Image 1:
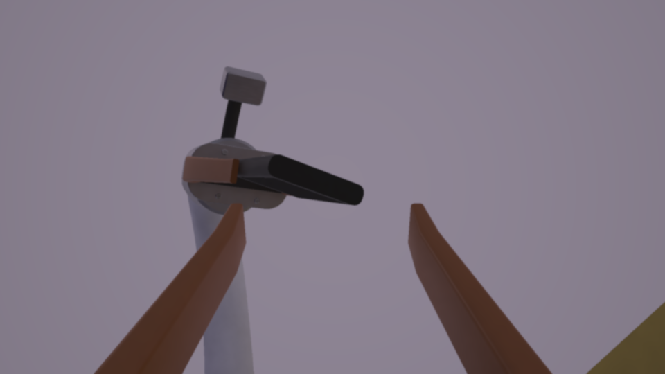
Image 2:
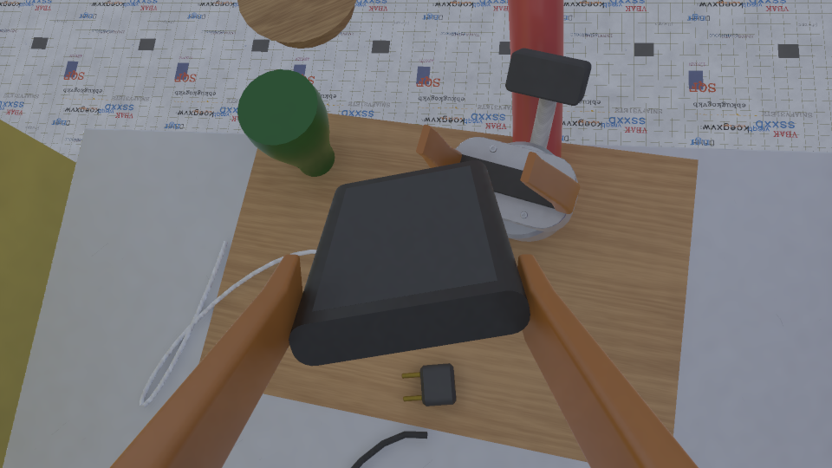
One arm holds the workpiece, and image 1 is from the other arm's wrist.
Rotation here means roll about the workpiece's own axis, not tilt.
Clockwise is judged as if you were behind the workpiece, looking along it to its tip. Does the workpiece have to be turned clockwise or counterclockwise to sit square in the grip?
clockwise

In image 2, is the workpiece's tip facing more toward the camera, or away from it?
away

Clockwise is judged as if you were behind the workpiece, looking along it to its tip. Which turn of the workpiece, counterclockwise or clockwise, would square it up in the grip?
clockwise

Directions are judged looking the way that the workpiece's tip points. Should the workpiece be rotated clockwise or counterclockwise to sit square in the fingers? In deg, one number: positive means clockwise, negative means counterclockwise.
11.1

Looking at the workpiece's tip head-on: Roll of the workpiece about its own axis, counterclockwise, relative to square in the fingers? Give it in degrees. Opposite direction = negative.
-11.1
